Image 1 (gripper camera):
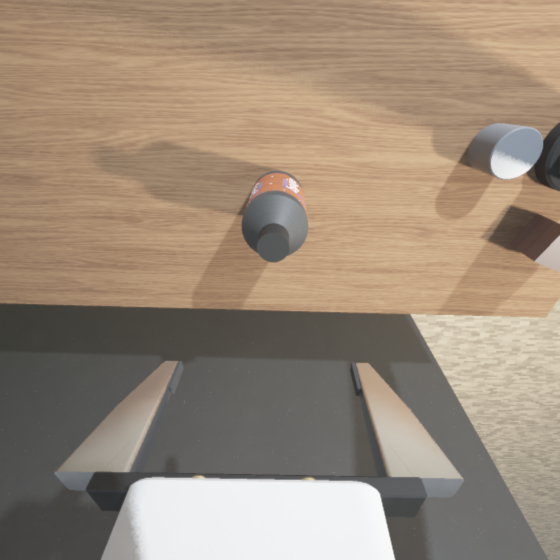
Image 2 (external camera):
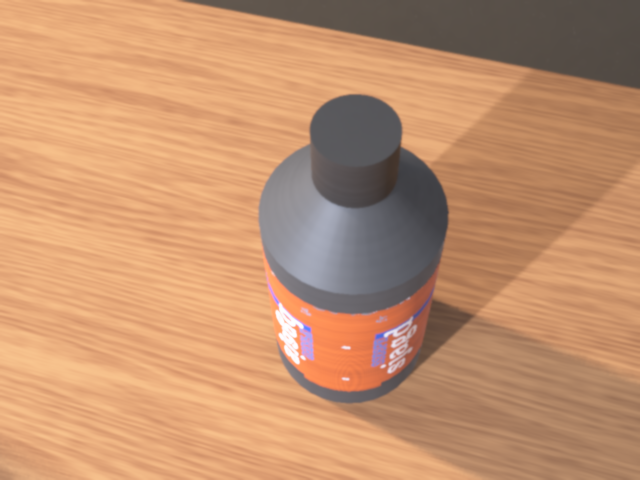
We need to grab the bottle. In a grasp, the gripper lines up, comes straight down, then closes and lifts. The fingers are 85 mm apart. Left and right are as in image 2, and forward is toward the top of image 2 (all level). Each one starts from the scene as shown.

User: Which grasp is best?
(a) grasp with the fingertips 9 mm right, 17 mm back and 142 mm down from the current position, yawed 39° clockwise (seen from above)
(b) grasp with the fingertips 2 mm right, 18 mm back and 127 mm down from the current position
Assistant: (a)
